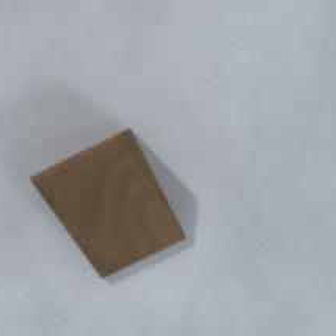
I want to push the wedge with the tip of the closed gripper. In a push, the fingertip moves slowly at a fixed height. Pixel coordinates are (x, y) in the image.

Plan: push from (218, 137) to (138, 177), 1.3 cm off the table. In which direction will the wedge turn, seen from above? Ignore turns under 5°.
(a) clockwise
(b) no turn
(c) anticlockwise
b
